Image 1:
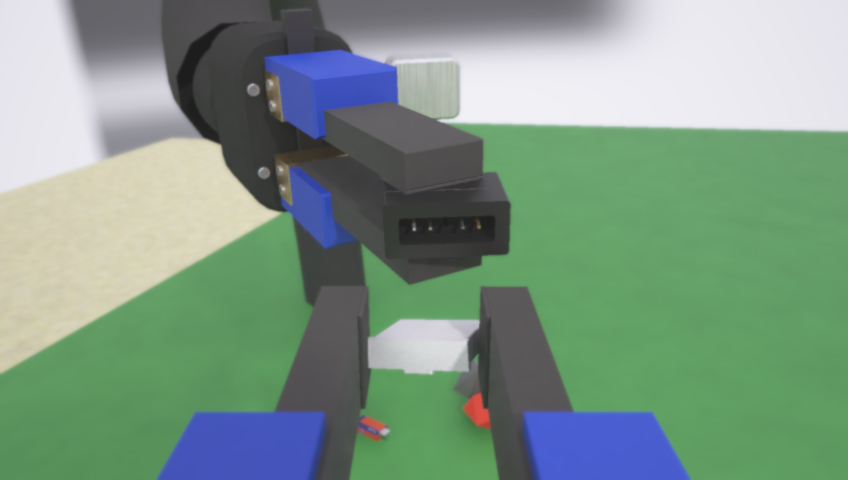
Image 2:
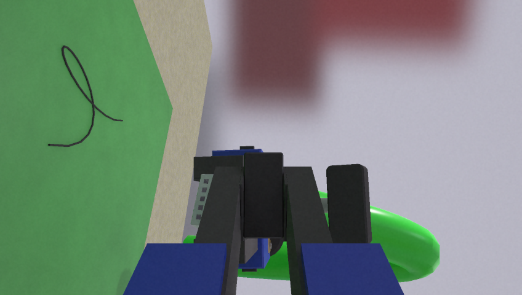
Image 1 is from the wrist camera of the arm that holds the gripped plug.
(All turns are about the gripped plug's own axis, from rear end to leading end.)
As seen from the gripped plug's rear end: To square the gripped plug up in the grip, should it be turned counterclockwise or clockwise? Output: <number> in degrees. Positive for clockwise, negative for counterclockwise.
4
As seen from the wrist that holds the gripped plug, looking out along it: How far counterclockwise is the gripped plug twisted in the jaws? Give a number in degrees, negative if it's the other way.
4
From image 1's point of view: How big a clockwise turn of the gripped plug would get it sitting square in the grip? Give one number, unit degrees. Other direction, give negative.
4
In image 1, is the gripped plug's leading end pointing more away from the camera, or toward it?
away
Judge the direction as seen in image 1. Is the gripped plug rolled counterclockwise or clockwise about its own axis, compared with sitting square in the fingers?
counterclockwise
